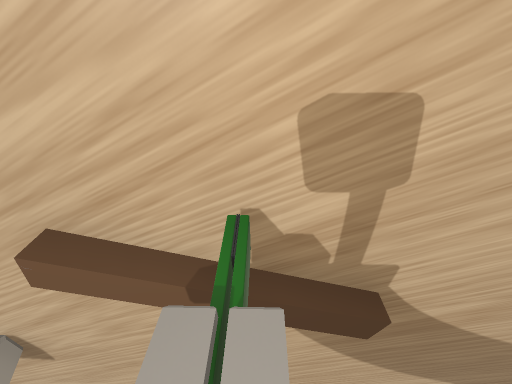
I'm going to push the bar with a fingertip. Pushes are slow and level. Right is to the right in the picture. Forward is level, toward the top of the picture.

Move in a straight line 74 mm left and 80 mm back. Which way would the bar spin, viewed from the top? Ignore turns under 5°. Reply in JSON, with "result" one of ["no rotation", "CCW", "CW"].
{"result": "CCW"}

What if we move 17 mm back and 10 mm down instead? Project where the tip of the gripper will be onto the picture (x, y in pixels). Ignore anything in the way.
(242, 240)

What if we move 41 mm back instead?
(243, 282)

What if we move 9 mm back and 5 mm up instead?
(239, 253)
